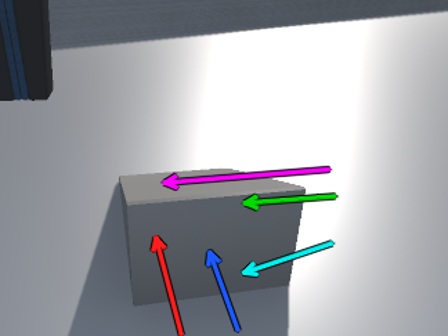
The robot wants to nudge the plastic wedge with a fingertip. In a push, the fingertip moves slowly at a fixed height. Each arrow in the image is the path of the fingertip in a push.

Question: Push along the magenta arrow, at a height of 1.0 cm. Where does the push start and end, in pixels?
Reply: From [328, 169] to [164, 182]

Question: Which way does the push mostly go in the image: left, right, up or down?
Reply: left

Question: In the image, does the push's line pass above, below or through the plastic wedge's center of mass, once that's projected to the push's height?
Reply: Above it

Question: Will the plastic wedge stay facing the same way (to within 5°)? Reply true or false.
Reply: false
